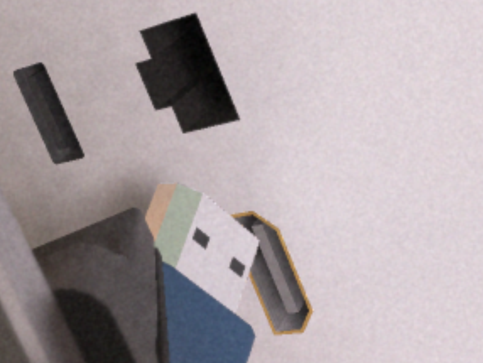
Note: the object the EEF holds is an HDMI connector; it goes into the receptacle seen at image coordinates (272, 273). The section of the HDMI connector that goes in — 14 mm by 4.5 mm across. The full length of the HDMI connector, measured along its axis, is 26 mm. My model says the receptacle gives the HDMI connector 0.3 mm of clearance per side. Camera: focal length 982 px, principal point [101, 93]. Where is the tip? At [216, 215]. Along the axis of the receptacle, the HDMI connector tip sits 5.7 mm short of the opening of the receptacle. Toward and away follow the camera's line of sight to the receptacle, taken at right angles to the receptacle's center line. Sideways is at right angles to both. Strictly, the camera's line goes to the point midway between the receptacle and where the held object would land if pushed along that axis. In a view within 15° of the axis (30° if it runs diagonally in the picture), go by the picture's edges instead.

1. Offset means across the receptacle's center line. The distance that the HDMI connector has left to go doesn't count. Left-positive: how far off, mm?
8 mm
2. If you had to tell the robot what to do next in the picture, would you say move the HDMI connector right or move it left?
I'd say move it right.
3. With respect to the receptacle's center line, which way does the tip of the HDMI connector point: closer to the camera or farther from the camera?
closer
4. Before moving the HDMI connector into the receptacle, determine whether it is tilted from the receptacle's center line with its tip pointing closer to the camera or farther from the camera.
closer
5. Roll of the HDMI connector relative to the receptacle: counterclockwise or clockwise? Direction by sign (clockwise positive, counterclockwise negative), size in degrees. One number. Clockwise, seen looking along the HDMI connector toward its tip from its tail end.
-1
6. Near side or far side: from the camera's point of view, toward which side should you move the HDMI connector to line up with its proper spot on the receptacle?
Far side
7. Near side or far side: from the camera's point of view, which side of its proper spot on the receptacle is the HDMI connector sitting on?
Near side
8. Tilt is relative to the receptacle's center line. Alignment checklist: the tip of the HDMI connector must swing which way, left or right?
right
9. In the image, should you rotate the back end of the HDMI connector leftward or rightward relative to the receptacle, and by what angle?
Leftward, 18°
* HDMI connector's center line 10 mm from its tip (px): [184, 303]
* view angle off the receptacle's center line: 39°
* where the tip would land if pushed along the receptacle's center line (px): [237, 191]
